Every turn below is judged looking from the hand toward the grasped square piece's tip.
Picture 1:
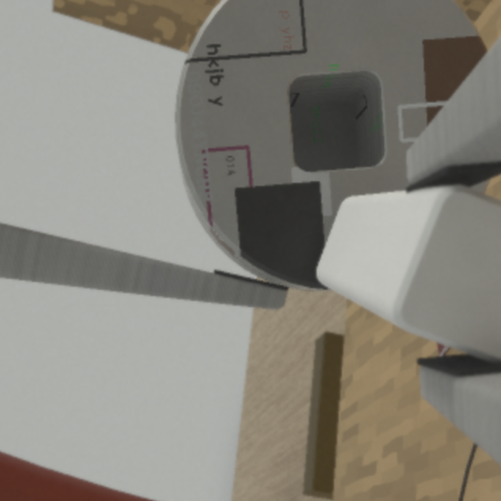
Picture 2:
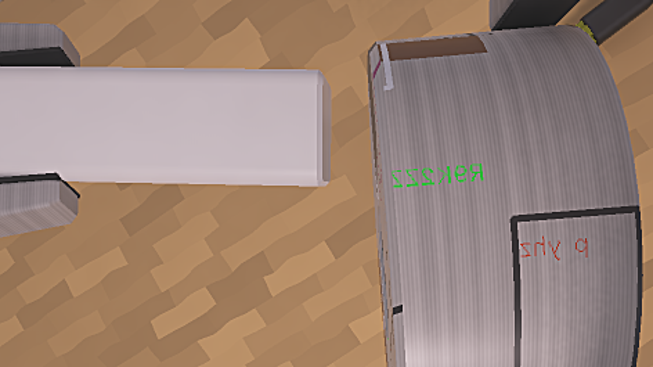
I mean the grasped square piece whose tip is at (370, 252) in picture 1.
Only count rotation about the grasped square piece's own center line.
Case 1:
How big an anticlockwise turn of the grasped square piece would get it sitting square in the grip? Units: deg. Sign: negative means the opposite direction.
24.8
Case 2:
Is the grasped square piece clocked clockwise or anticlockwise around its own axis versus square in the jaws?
clockwise
